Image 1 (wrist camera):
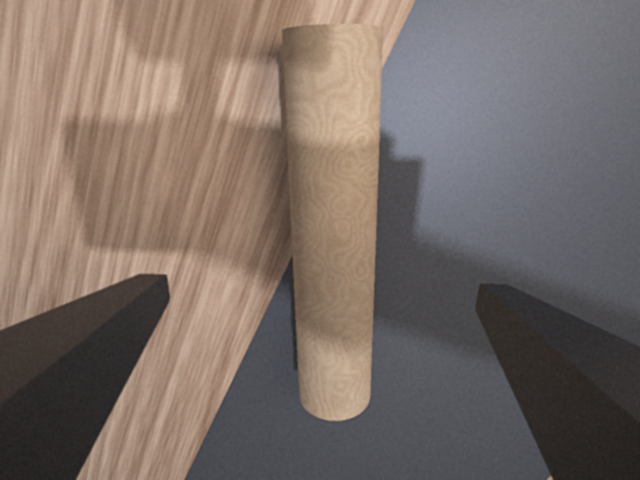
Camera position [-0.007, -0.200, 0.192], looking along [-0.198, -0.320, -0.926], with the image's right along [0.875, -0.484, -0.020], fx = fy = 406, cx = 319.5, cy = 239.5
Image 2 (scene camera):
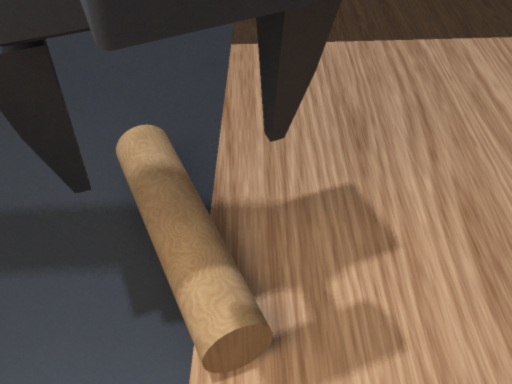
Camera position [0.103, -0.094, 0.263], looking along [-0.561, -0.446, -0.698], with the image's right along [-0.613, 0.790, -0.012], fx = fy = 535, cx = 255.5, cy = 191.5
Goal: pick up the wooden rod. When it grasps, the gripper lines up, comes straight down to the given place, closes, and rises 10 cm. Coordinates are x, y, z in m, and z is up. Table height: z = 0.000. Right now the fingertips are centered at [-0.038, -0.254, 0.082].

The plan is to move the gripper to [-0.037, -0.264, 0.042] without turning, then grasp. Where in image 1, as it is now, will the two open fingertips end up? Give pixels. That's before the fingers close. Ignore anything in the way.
[223, 258] and [456, 265]

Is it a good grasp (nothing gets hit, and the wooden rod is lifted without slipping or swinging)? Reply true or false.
false
